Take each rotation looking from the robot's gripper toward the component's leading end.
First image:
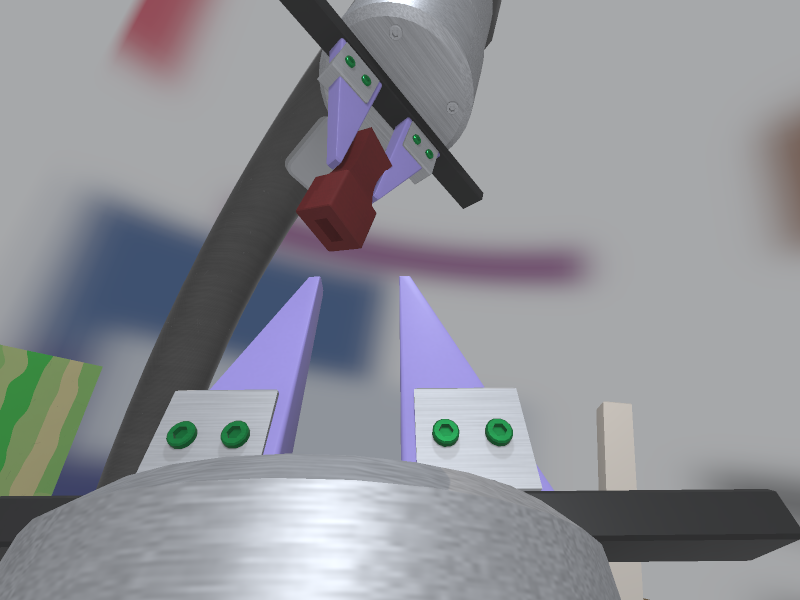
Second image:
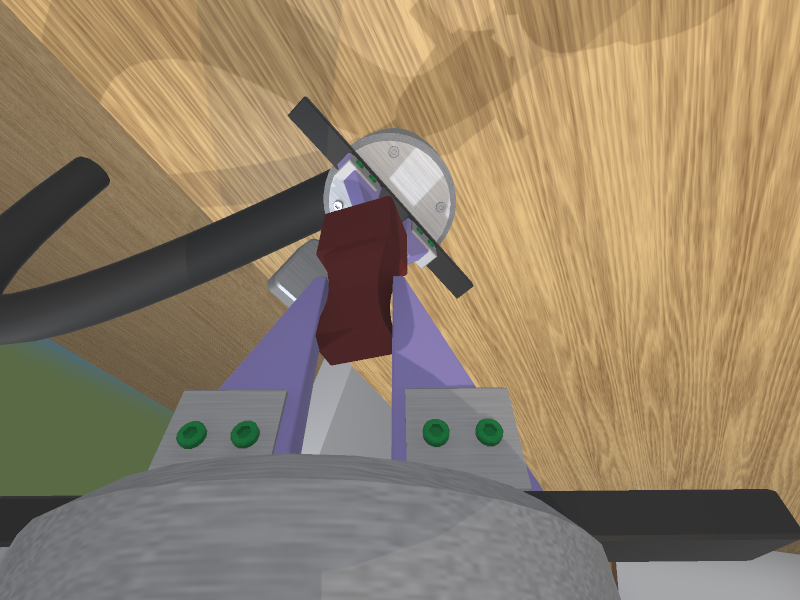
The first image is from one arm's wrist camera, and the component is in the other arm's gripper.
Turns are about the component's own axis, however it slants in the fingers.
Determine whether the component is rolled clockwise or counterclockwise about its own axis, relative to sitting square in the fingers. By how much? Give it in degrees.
Counterclockwise, 18°
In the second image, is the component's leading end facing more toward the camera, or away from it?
Away
